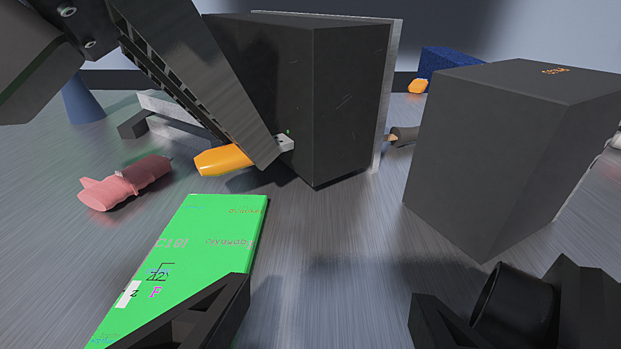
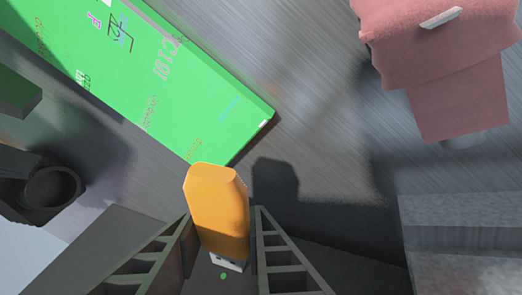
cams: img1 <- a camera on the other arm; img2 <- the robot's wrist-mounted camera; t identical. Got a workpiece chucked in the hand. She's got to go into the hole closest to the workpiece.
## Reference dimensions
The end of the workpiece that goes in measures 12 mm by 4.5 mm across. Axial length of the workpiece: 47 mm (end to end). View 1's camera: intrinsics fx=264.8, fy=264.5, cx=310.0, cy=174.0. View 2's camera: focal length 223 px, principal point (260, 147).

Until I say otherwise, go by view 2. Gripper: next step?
It's lined up and straight, so slide it straight in.
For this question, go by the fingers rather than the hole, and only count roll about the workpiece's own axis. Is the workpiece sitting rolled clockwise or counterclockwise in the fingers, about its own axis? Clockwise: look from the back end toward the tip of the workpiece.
Clockwise
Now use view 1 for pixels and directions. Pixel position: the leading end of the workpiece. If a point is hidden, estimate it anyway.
(288, 140)
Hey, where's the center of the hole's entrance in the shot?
(288, 140)
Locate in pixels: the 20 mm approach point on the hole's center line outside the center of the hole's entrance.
(253, 151)
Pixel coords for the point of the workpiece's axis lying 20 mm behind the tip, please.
(253, 150)
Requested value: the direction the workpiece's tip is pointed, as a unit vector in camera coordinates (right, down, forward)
[0.83, -0.31, 0.46]
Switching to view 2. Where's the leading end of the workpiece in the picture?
(229, 262)
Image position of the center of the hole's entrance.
(229, 261)
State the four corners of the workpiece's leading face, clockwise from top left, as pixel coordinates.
(217, 251), (246, 261), (242, 273), (212, 262)
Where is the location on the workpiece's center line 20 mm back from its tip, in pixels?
(223, 232)
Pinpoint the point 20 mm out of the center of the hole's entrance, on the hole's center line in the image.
(223, 232)
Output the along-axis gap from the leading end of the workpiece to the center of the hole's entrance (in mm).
0.2
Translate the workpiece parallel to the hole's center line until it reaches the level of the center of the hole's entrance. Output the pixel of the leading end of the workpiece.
(229, 262)
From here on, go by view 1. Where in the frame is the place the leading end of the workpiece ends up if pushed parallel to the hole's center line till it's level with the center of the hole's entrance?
(288, 140)
